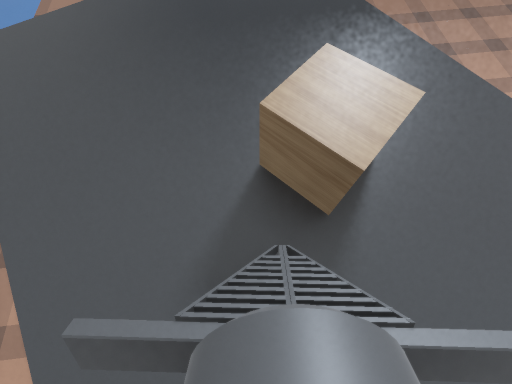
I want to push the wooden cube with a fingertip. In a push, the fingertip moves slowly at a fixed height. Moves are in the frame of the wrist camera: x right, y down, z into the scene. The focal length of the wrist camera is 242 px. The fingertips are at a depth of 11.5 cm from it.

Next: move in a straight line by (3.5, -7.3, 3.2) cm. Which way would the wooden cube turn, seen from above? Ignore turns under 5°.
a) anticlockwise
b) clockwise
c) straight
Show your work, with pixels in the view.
The push goes from (281, 248) to (333, 115).
In the view, it goes mostly up.
The center of mass is at (327, 134). Projected to the push's height, it's at (334, 119).
The push's line passes through the center of mass.
Pushing up, through the center of mass, slides it with almost no turn.
Answer: c

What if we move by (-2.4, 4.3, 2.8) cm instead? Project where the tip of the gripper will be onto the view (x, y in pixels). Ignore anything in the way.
(236, 309)

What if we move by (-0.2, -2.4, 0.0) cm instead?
(277, 197)
